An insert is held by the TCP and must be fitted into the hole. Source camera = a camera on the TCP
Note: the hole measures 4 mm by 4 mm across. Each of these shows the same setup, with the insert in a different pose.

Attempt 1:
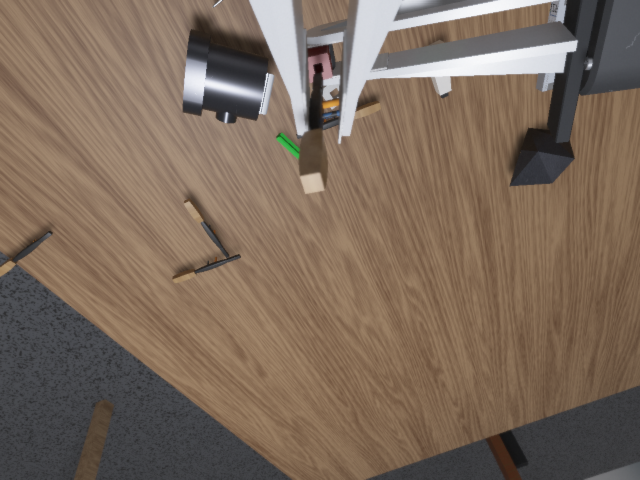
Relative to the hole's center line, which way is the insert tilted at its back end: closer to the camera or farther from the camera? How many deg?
0°

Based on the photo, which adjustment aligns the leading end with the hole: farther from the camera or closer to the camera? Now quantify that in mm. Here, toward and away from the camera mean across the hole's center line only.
0.1 mm farther
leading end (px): x=318, y=77

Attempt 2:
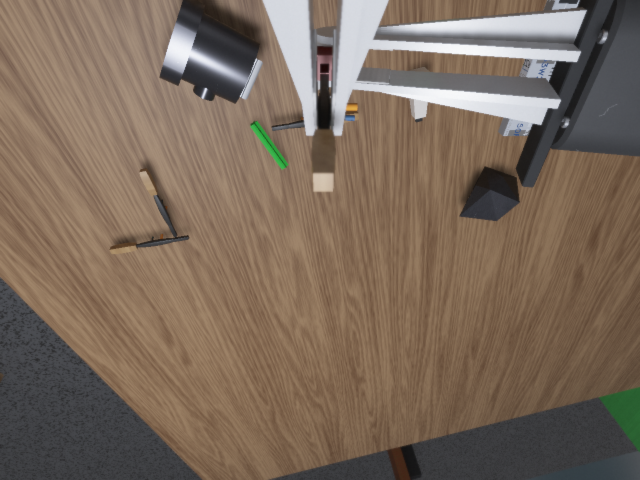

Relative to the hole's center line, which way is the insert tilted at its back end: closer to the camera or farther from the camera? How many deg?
0°

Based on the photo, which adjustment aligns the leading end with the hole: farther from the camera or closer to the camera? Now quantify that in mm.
0.0 mm
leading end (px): x=324, y=78

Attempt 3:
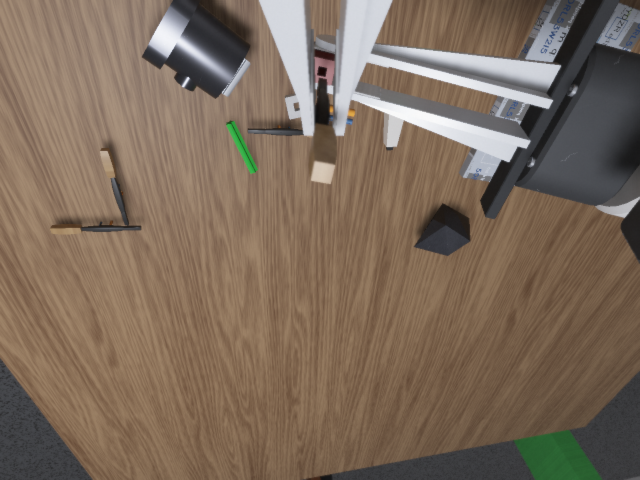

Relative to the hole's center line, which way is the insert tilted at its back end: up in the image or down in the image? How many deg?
0°

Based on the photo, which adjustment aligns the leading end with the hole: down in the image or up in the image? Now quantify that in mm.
0.1 mm up
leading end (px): x=322, y=82

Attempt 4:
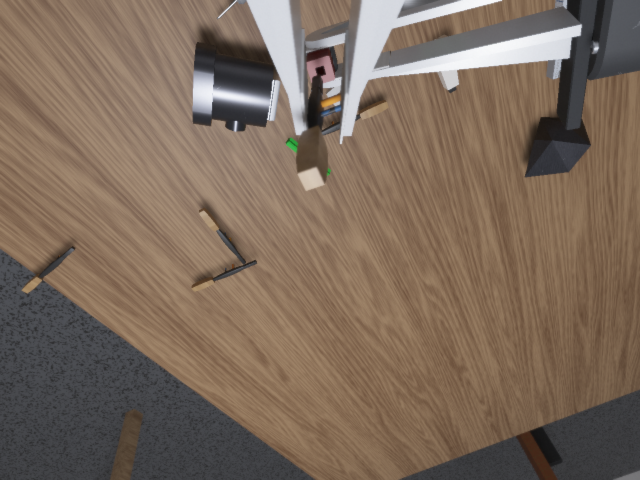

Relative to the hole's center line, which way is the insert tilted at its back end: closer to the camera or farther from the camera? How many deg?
1° closer

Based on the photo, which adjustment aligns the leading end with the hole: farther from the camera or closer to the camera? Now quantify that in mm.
0.6 mm farther
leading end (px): x=317, y=79

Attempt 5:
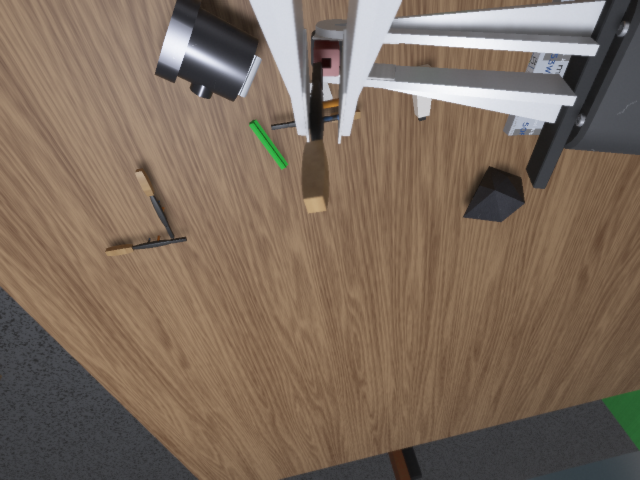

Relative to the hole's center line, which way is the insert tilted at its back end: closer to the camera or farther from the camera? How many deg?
9° farther

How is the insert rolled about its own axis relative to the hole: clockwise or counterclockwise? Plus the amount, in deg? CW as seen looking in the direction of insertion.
12° counterclockwise

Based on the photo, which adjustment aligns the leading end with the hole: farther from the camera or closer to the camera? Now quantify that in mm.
0.0 mm
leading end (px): x=317, y=66

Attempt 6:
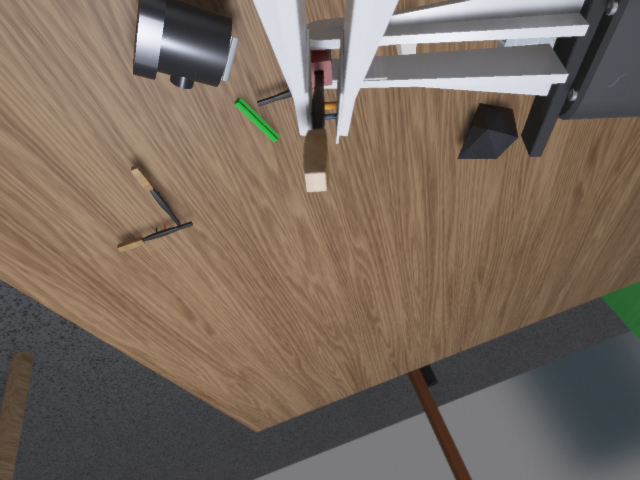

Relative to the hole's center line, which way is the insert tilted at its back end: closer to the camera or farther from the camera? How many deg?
11° closer

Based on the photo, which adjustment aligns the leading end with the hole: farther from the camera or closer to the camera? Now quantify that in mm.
1.0 mm closer
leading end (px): x=319, y=77
